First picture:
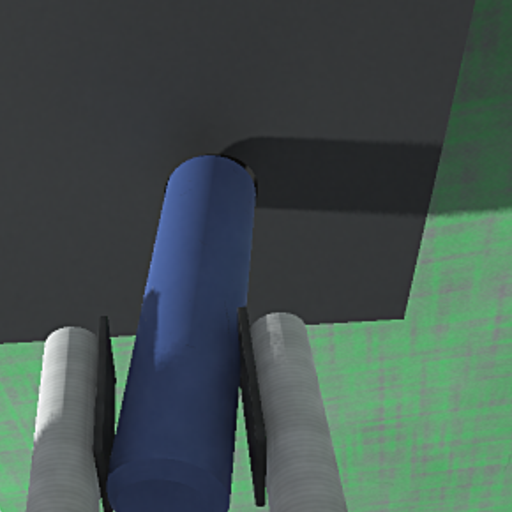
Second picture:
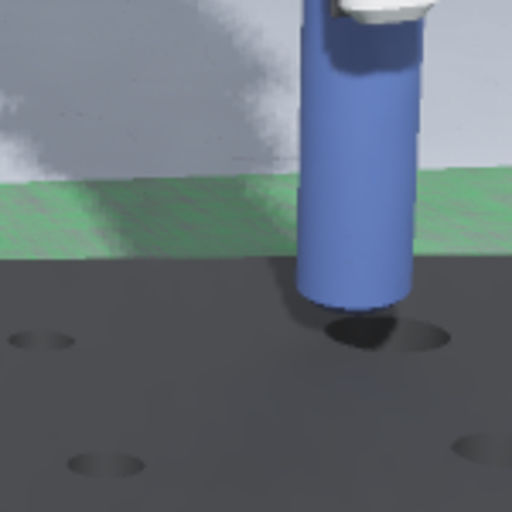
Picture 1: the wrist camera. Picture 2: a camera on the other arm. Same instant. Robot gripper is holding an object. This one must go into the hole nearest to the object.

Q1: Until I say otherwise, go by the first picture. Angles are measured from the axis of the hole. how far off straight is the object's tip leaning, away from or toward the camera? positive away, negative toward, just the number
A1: +5°

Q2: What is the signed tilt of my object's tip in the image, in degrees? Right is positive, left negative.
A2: 8°

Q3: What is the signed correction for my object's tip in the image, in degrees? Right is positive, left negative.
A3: -8°

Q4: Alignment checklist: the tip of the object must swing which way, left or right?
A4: left

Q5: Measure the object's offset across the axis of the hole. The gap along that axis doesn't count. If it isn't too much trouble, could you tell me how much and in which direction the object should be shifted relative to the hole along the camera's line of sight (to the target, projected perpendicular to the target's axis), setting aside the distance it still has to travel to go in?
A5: 4 mm away from the camera

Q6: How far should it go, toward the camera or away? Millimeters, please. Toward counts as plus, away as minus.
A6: -4 mm

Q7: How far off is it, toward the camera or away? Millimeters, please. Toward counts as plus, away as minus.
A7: +4 mm
